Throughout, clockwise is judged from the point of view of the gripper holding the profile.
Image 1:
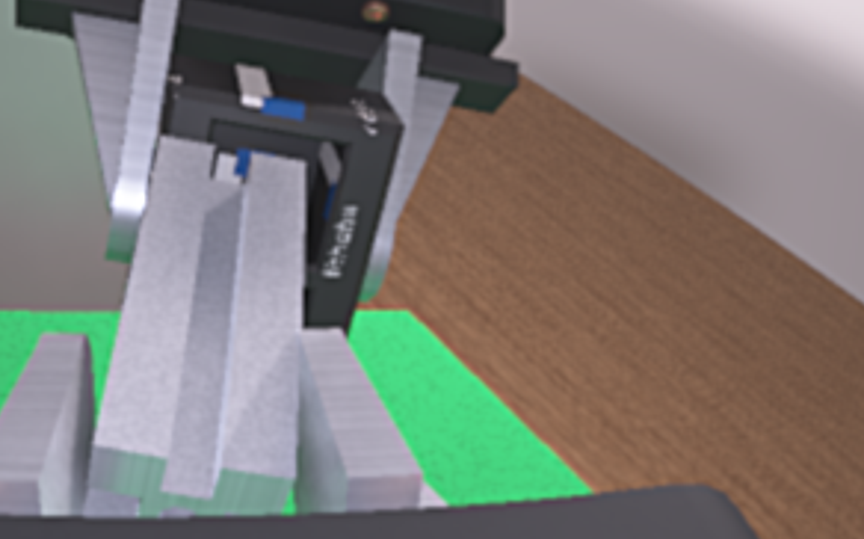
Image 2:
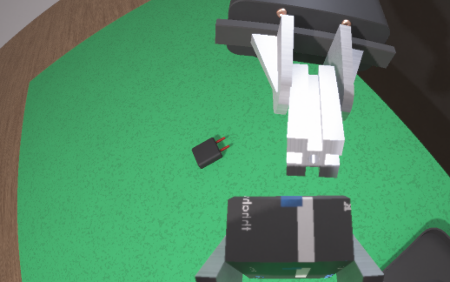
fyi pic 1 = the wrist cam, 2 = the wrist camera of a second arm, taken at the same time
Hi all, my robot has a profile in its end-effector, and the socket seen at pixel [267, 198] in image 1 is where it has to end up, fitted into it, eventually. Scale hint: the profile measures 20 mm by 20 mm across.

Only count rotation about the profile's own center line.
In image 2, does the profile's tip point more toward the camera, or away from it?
Toward

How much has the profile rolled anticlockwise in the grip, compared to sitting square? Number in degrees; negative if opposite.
-9.4
